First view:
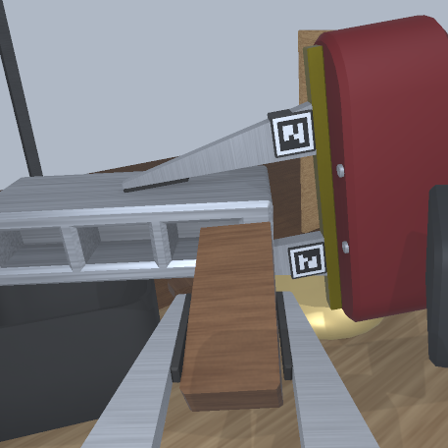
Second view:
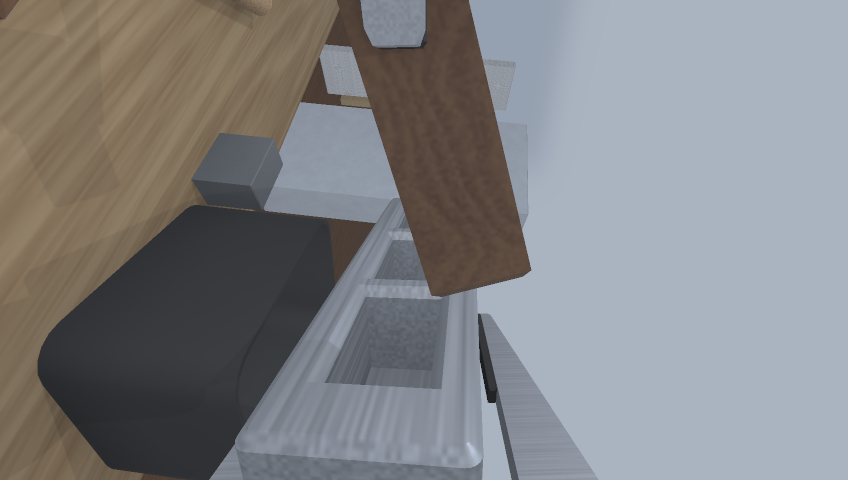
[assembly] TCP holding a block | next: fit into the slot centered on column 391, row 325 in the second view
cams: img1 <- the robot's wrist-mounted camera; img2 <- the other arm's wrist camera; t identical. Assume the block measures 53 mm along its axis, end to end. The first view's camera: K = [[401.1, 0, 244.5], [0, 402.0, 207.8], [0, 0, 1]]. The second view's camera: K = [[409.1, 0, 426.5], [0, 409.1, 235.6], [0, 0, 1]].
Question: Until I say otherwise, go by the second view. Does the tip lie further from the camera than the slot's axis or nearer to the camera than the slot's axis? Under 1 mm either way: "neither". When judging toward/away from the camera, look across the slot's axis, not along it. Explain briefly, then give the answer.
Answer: The second view: tip at (474, 253), slot at (391, 325)
The first view: tip at (237, 234), slot at (203, 243)
Let g be the gap along the axis, d the offset away from the second view's camera, and s the offset to the right in the second view
s ≈ 13.0 mm
In the second view it looks 8.6 mm out along the axis: 0.84 g + 0.54 d - 0.05 s = 8.6
In the first view it looks 10.3 mm across the axis (right is positive): -0.94 d - 0.35 s = 10.3
Solving: g = 21.2 mm, d = -15.8 mm
=> nearer
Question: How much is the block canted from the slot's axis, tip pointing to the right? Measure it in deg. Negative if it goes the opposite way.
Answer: 16
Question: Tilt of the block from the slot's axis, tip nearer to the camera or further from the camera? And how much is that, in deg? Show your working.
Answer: If it were straight, the block would be seen about 67° from end-on
It's seen about 69° from end-on
Its rear end leans 69 - 67 = 2° further from the camera, so its tip points nearer to the camera
=> nearer, 2°
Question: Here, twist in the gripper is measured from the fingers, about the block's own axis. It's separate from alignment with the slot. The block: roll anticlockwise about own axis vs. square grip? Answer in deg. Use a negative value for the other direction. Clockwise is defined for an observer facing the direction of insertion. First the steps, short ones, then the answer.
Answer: Across its tip, its midline runs from (441, 262) to (507, 244)
Square in the fingers, that would run from (441, 260) to (508, 245)
So it's rolled about 5° anticlockwise
=> 5
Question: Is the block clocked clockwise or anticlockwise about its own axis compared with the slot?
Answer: anticlockwise
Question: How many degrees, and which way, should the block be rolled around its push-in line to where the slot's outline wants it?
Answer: 4° clockwise.
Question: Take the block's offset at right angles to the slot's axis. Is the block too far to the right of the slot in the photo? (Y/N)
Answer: Y
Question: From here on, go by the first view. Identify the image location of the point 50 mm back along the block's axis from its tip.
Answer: (233, 385)
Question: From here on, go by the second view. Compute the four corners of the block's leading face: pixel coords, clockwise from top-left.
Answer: (440, 237), (497, 222), (522, 276), (441, 297)
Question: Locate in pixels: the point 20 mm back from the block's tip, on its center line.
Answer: (432, 100)
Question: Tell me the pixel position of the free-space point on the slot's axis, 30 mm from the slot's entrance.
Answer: (383, 166)
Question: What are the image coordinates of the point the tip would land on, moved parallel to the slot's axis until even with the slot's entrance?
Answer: (470, 383)
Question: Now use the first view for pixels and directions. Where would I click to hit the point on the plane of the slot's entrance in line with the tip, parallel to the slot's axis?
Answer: (238, 207)
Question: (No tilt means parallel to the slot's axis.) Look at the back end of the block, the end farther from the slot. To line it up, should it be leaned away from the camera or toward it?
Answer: Toward it
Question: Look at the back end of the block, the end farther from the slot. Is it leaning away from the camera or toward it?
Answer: Away
